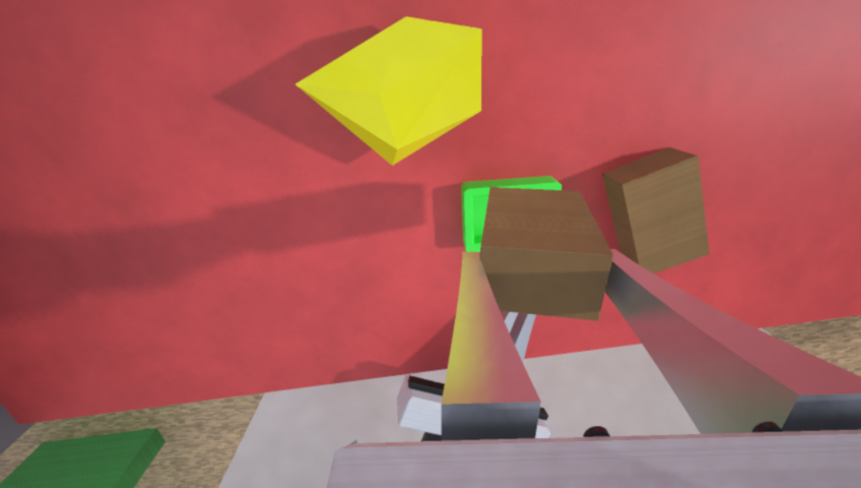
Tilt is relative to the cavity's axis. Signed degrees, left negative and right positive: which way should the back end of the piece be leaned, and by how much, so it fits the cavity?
+12°

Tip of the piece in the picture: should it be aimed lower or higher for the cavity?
lower

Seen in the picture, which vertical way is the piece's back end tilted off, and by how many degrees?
Down, 2°

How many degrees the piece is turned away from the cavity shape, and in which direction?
3° clockwise

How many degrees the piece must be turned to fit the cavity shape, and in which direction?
3° counterclockwise

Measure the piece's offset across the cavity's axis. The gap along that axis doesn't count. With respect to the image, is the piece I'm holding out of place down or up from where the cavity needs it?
up
